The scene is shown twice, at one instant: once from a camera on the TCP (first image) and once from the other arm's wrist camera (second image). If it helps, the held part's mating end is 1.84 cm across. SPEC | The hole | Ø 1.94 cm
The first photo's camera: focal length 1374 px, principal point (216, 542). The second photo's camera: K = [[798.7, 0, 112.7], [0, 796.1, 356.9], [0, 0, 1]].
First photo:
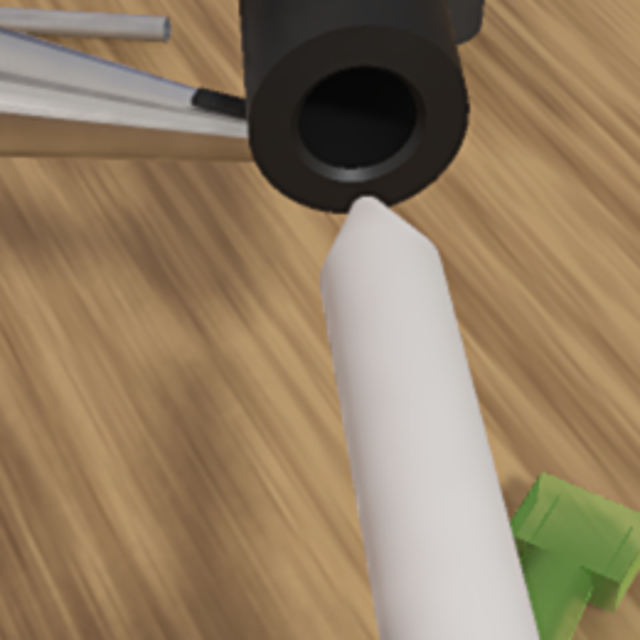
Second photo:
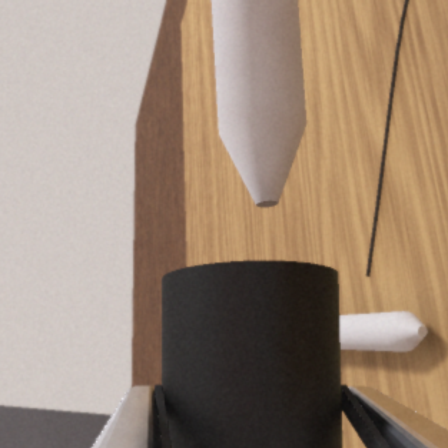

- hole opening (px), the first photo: (358, 125)
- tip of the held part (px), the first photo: (365, 208)
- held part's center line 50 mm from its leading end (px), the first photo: (414, 435)
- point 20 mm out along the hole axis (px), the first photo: (370, 204)
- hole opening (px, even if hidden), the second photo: (248, 278)
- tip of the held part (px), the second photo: (267, 204)
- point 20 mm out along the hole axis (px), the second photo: (247, 184)
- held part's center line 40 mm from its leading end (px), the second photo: (255, 24)
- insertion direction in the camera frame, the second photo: [0.00, 1.00, -0.09]
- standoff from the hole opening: 16 mm
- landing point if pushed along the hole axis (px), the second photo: (268, 278)
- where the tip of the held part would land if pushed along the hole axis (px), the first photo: (356, 147)
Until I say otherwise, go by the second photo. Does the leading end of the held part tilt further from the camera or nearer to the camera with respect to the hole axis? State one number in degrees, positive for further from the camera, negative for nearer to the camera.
-1
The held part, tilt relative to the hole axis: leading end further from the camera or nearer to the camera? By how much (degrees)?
nearer, 1 degree
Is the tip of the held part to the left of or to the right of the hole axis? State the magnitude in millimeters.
right, 4 mm
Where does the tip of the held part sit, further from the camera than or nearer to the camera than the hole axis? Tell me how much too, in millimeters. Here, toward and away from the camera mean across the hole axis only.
further, 1 mm
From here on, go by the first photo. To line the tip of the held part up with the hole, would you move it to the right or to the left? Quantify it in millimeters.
right, 1 mm
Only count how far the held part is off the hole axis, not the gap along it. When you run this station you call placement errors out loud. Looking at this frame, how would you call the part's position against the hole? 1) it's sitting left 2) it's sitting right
1
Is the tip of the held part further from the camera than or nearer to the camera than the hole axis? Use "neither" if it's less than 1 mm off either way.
further
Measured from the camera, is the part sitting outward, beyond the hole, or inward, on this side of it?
Outward
